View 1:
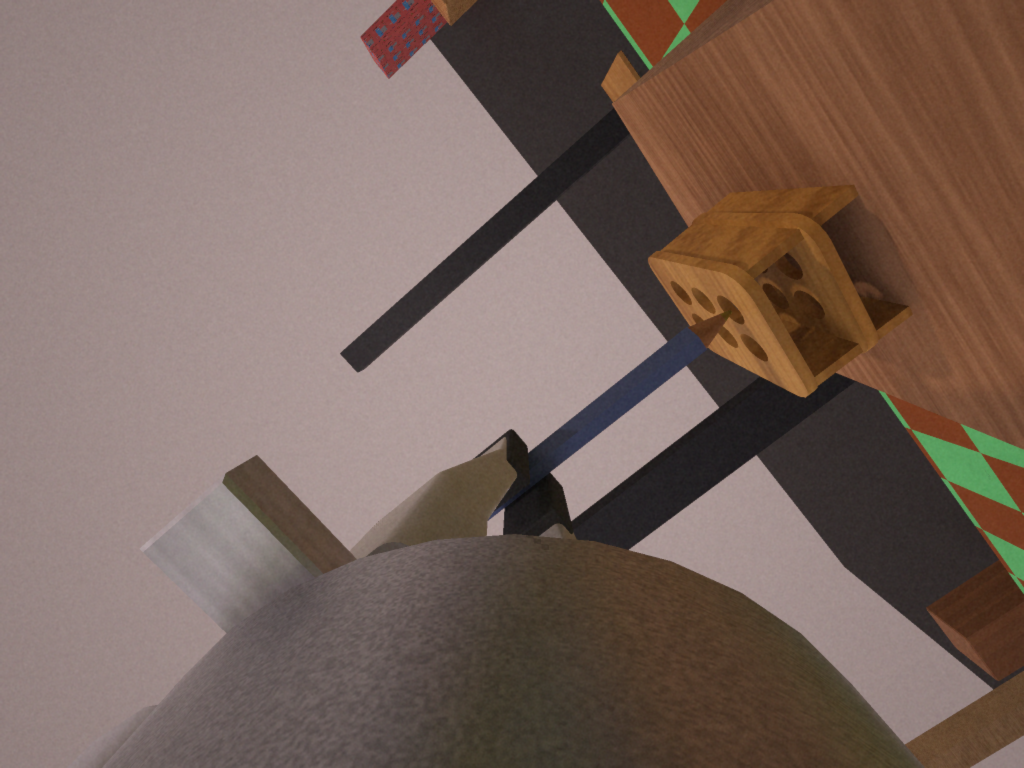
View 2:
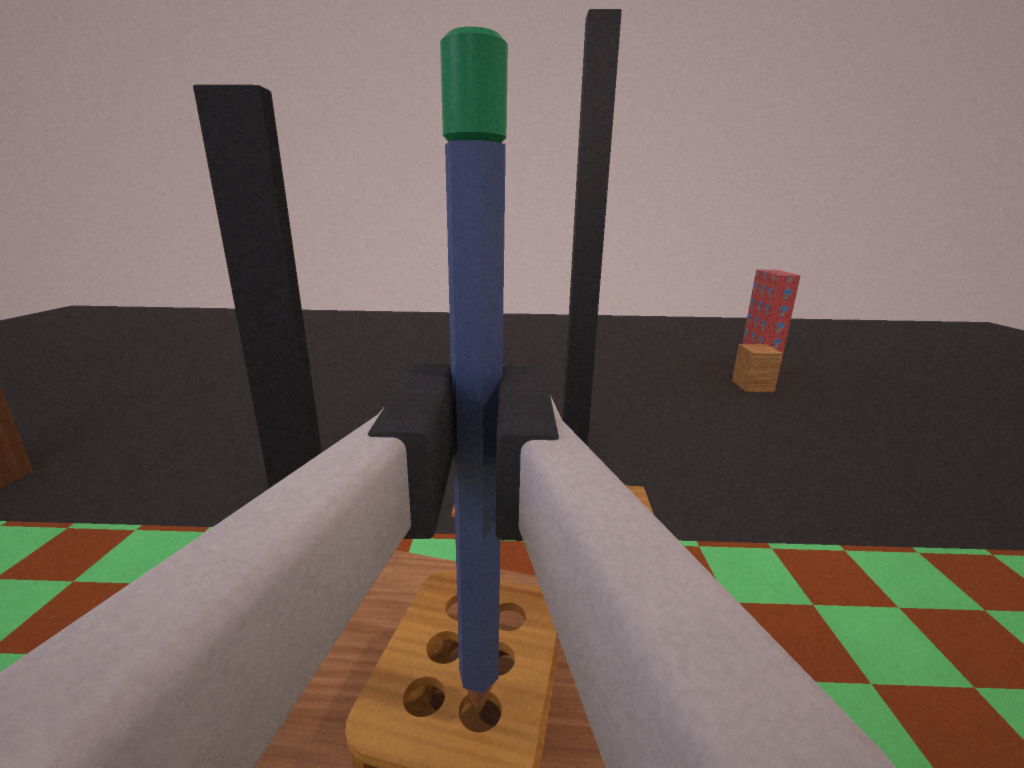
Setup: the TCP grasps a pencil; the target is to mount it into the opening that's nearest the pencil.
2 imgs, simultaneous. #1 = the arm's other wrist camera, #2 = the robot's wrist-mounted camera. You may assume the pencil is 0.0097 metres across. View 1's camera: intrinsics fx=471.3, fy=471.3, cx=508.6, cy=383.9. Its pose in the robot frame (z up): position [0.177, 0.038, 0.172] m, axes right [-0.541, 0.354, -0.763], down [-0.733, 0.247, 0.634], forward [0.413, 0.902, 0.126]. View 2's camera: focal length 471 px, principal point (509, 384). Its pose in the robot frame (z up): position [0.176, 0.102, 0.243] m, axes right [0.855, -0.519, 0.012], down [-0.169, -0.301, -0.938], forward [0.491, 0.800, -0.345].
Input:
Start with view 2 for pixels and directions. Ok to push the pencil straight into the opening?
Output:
Yes. It's lined up and straight, so push it straight in.
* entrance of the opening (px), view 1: (730, 309)
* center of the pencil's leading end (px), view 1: (730, 311)
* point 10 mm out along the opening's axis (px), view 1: (701, 333)
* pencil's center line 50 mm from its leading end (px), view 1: (590, 421)
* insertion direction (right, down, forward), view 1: [0.76, -0.63, -0.13]
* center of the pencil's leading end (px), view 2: (478, 710)
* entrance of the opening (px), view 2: (480, 710)
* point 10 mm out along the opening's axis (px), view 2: (479, 680)
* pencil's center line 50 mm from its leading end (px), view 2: (477, 542)
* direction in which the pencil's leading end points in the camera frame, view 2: [-0.02, 0.94, 0.35]
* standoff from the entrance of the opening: 0.2 mm
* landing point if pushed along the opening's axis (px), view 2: (478, 710)
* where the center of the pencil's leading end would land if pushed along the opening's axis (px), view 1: (731, 310)
